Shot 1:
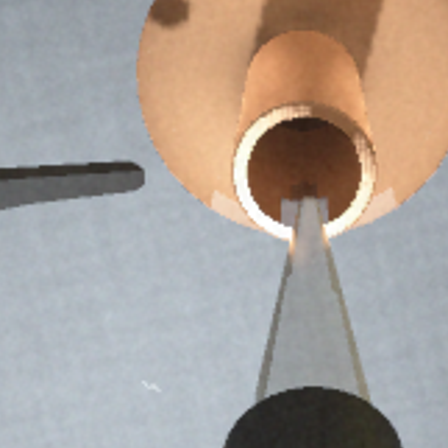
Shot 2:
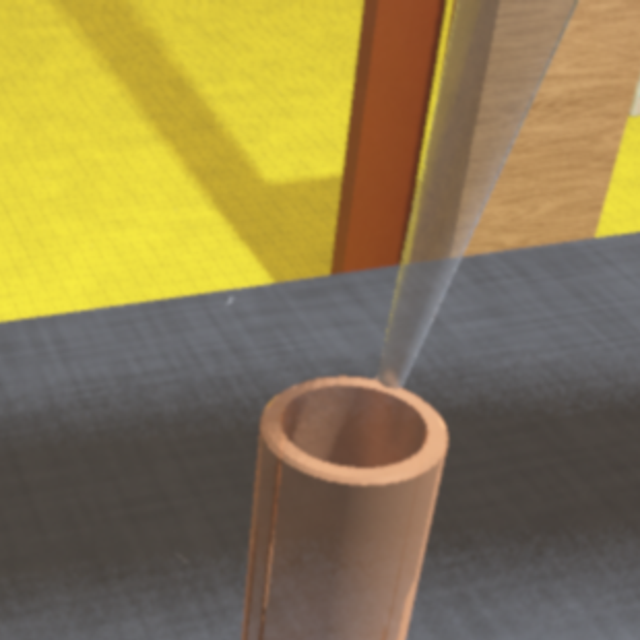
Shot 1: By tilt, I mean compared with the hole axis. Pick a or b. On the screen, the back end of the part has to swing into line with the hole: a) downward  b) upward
b

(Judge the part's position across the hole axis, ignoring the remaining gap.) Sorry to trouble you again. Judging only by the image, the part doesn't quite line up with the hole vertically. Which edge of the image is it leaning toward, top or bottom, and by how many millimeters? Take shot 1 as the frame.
Bottom, 3 mm

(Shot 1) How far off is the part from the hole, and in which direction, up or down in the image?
3 mm down

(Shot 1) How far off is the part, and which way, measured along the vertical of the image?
3 mm toward the bottom
